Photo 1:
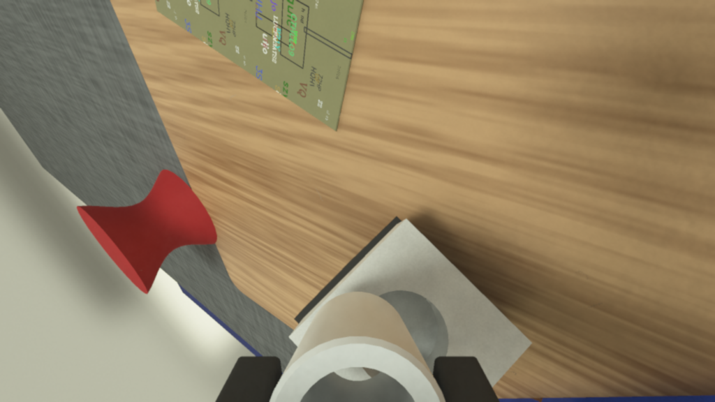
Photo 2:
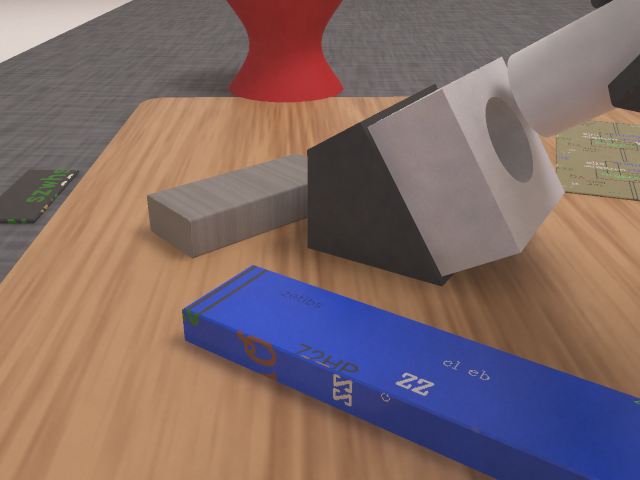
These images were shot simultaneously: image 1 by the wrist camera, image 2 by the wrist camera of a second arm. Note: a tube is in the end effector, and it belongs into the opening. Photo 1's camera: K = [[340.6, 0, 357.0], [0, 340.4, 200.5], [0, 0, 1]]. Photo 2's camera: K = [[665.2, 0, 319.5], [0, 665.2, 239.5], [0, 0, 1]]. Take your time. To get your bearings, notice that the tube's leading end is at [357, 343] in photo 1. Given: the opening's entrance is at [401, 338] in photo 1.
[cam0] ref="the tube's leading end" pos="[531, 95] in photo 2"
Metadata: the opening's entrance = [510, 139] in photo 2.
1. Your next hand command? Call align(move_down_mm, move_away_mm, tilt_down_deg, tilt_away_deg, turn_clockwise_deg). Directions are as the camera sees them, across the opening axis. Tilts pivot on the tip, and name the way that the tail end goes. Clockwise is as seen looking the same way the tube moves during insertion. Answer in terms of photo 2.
align(11.8, -10.9, 1, 1, 0)
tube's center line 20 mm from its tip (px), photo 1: [357, 365]
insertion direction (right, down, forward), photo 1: [0.00, 0.14, 0.99]
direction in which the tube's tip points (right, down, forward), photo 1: [0.00, 0.11, 0.99]
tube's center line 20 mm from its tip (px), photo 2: [582, 71]
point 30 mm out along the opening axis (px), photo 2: [587, 106]
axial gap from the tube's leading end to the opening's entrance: 10 mm
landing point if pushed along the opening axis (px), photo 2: [507, 106]
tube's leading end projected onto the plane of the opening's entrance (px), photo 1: [357, 335]
